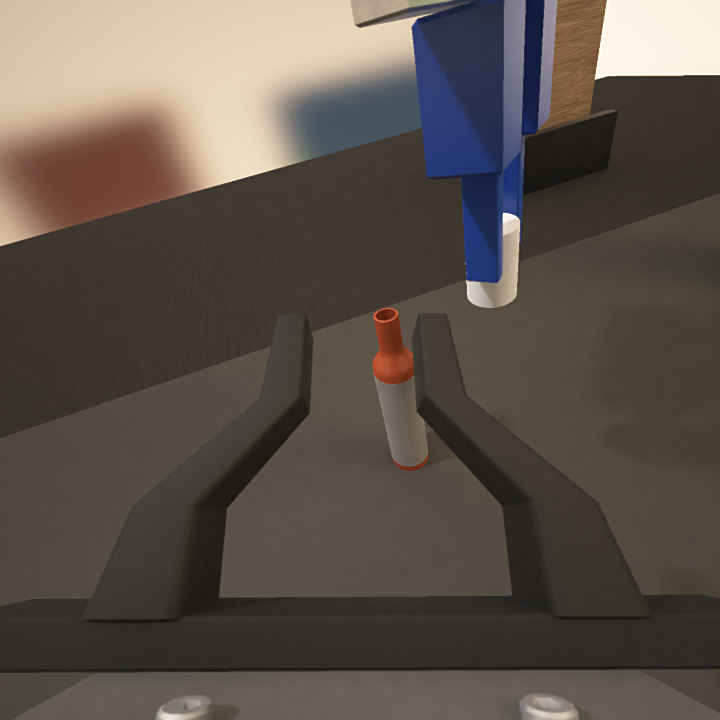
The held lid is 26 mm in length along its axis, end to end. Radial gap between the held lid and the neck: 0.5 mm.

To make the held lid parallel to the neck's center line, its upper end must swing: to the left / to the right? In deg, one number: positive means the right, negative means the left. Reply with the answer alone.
1.8
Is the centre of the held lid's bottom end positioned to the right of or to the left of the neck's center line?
right
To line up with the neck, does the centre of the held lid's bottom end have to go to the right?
no
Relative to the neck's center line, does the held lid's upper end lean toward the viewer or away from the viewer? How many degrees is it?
toward, 3.7 degrees
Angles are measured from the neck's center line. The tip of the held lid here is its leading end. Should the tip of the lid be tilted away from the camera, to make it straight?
No
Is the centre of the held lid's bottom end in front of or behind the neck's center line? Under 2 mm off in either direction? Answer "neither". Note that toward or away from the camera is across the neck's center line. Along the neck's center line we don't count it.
in front
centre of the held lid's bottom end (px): (491, 294)
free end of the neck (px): (385, 314)
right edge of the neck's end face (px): (398, 313)
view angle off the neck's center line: 57.4 degrees
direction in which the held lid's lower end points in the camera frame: [0.22, 0.72, 0.66]
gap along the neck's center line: 14 mm
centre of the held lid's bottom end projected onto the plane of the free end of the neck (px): (490, 328)
